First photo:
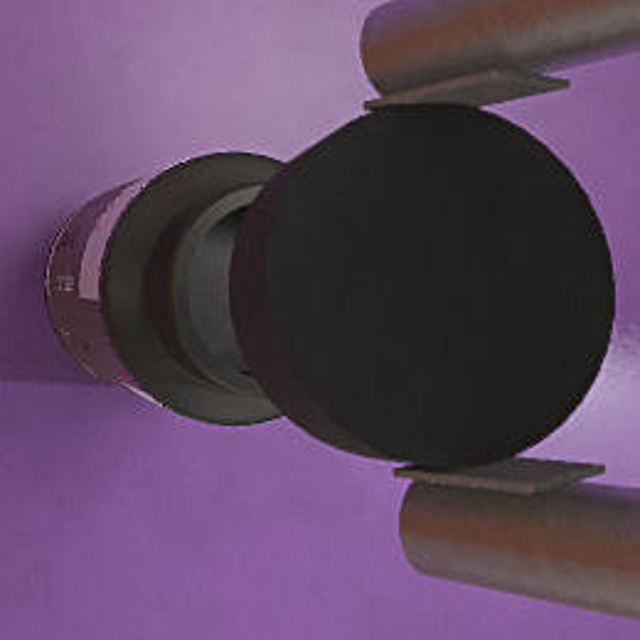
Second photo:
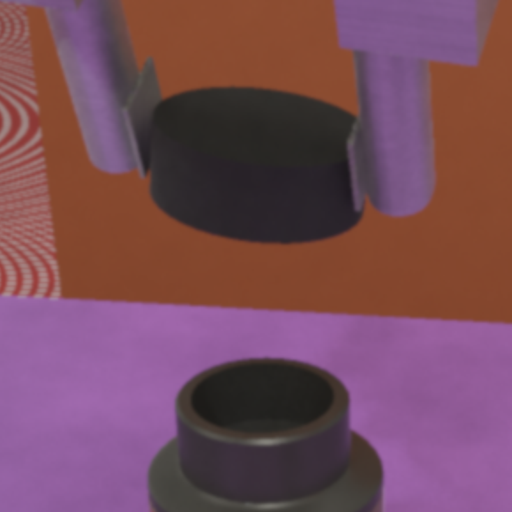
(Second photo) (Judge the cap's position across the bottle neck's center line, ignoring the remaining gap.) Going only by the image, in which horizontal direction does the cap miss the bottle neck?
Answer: Rightward
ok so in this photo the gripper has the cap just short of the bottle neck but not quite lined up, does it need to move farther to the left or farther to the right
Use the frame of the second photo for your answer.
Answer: farther to the left
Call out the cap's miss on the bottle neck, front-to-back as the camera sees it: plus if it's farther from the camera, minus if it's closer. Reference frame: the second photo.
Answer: +1 mm
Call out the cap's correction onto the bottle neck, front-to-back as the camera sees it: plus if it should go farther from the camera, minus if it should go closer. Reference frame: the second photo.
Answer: -1 mm
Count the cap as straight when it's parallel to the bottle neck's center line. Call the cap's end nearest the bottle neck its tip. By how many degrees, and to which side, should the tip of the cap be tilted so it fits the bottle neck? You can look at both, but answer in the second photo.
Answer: 7° to the right
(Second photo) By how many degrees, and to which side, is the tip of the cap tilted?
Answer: 7° to the left
